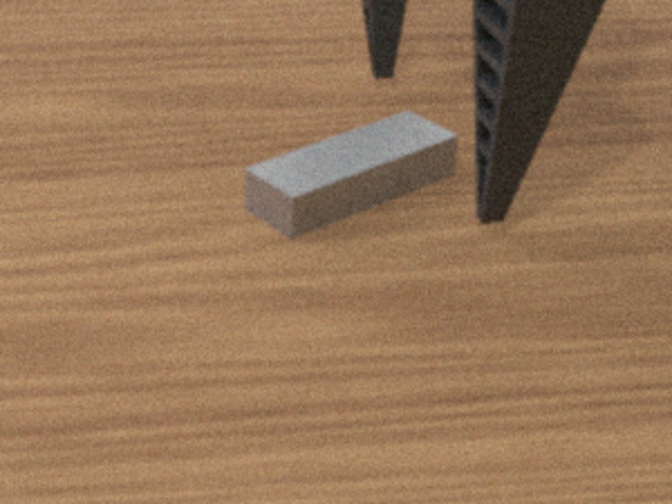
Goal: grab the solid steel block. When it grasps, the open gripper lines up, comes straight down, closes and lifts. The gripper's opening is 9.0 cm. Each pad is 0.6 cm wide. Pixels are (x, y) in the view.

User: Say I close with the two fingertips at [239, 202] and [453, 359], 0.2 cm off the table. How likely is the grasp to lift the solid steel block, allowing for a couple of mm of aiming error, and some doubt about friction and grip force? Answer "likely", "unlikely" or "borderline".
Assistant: unlikely
